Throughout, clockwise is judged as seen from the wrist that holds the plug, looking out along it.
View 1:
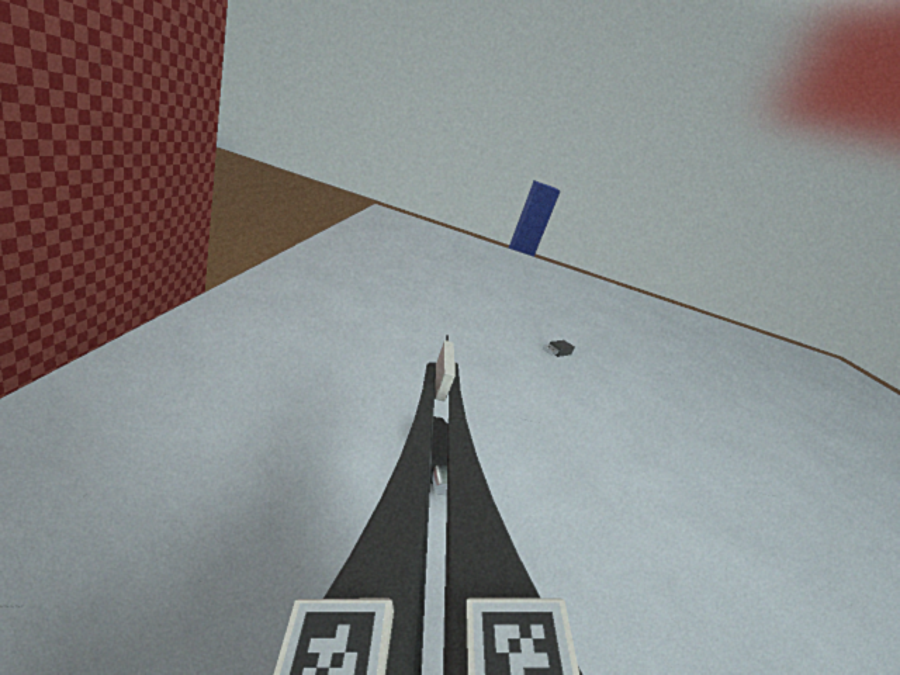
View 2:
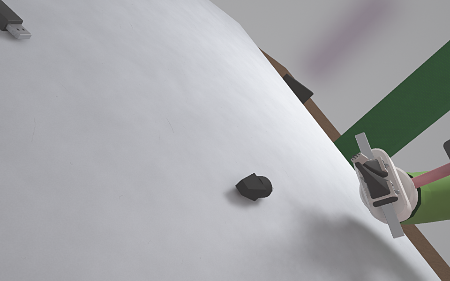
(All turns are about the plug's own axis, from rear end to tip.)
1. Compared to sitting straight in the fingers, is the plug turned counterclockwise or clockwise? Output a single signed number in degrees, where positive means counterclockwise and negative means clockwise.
-18.7
